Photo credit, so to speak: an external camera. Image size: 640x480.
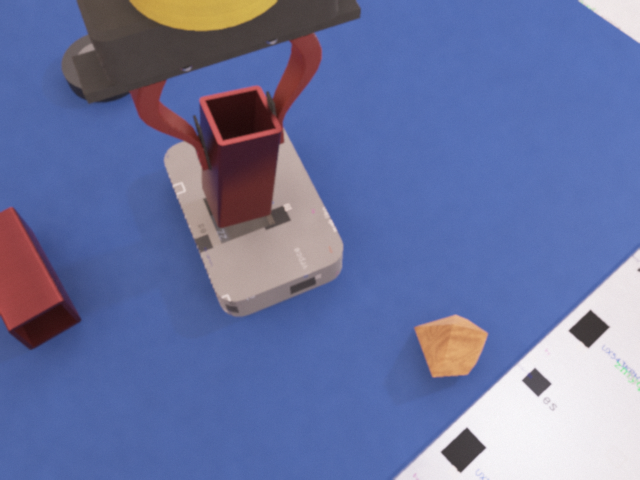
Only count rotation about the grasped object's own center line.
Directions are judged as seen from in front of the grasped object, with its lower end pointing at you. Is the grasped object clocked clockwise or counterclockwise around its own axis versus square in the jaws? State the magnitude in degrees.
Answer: 0 degrees
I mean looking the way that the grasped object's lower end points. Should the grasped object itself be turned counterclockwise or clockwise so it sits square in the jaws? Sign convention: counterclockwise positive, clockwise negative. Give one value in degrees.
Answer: 0
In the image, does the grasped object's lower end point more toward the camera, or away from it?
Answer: Away
